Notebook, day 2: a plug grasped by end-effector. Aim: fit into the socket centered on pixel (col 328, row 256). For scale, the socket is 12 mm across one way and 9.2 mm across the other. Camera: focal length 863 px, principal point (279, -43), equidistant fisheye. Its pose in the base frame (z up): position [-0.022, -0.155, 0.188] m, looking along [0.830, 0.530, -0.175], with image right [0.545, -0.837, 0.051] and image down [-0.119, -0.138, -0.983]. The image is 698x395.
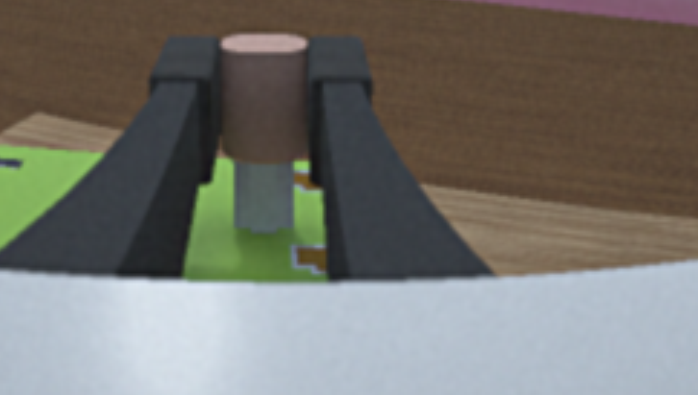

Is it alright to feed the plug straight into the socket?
Not yet. Swing the plug's top 3° right, pivoting on its tip. Turn it 3° counterclockwise, as seen from its top. Shift the plug 12.8 mm right and 9.5 mm towards the camera. Then slide it straight in.
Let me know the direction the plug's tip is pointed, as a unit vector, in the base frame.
[0.01, -0.05, -1.00]
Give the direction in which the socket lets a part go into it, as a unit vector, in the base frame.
[0.00, 0.00, -1.00]
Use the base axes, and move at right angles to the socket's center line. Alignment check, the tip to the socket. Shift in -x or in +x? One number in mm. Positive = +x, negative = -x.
-1.7
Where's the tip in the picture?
(264, 221)
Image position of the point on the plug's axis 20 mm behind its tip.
(264, 126)
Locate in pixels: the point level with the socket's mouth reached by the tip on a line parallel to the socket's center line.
(264, 229)
